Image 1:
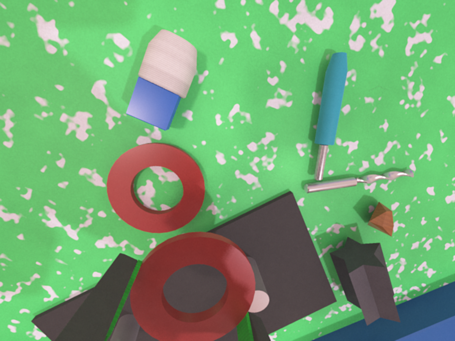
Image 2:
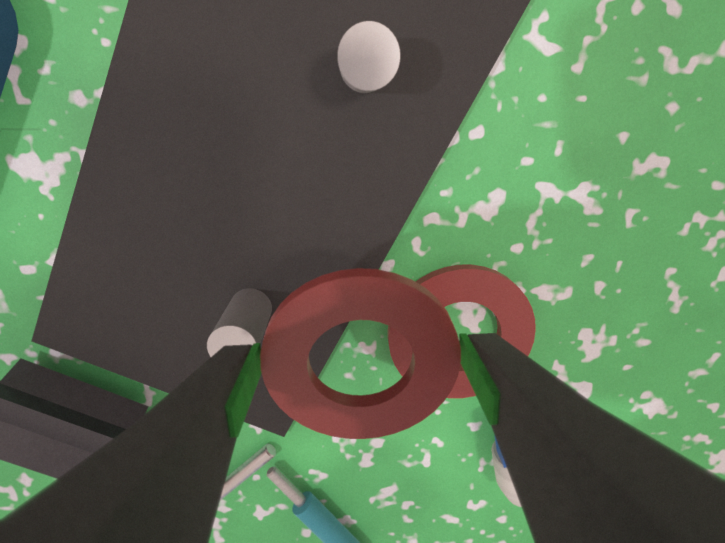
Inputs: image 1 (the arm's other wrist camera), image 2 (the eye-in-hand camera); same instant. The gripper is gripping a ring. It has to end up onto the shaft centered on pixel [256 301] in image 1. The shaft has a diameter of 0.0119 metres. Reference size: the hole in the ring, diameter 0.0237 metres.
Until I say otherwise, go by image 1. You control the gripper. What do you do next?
Tilt the ring's tail end 3 degrees left and 4 degrees away from the camera, pivoting on its leading end. Shift the ring 23.2 mm right and 20.4 mm away from the camera. Then slide it straight on.
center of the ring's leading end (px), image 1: [195, 285]
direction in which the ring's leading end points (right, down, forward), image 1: [-0.16, -0.18, 0.97]
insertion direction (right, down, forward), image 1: [-0.12, -0.25, 0.96]
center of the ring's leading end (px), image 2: [360, 354]
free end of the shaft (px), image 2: [232, 347]
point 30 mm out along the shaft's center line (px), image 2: [190, 435]
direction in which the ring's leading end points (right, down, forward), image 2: [-0.03, -0.44, 0.90]
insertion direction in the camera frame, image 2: [-0.02, -0.36, 0.93]
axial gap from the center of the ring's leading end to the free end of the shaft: 6.4 mm
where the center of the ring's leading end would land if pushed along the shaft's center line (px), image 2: [359, 340]
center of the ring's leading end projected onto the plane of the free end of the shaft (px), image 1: [196, 273]
